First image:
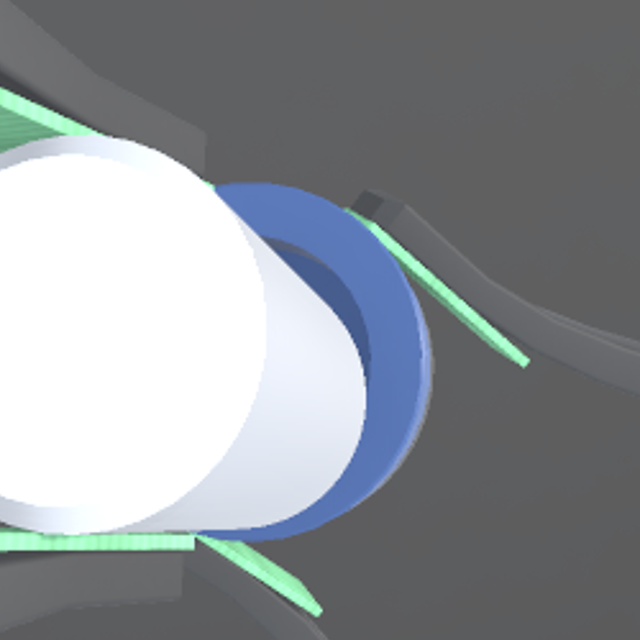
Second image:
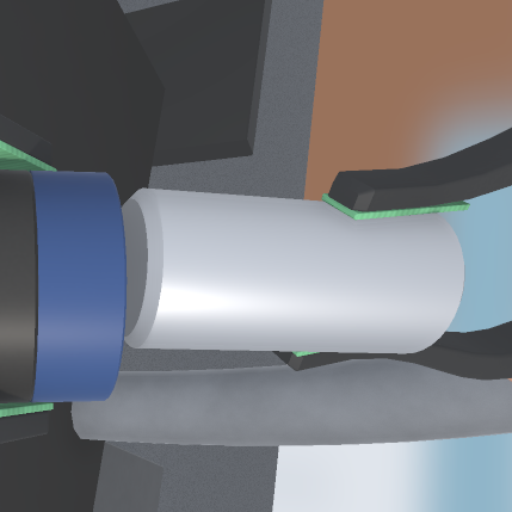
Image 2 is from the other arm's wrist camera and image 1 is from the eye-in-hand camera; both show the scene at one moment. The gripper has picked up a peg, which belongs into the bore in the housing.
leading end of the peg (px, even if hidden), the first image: (241, 401)
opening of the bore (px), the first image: (243, 362)
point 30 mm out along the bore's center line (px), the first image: (188, 348)
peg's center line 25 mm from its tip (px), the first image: (185, 379)
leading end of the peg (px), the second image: (125, 268)
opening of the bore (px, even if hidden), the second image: (102, 288)
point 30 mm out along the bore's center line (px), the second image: (256, 288)
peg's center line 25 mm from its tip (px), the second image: (252, 274)
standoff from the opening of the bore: 3.8 mm
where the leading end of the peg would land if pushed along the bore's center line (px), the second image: (105, 268)
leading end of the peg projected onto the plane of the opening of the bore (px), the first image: (246, 401)
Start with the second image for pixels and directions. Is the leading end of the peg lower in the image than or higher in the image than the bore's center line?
higher
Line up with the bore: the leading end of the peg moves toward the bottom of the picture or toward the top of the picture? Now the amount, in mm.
3.6 mm down
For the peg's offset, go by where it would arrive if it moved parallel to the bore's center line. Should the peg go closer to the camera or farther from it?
Farther
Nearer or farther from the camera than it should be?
nearer
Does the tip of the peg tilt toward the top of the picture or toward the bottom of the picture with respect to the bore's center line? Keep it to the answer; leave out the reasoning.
up
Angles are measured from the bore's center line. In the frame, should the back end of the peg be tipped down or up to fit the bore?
up
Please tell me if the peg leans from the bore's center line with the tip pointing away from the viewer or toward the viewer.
toward
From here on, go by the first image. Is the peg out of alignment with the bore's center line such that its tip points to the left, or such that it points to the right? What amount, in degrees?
2° right
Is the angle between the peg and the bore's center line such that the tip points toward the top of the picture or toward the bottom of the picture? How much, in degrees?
4° down
